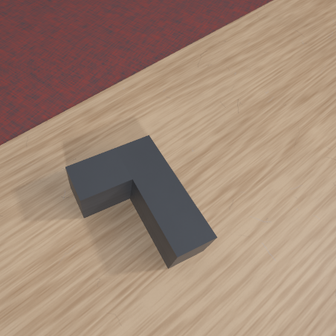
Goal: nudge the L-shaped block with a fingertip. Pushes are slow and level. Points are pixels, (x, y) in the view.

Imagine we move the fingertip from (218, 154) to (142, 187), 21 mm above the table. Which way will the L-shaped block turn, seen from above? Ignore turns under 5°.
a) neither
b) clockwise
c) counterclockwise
a
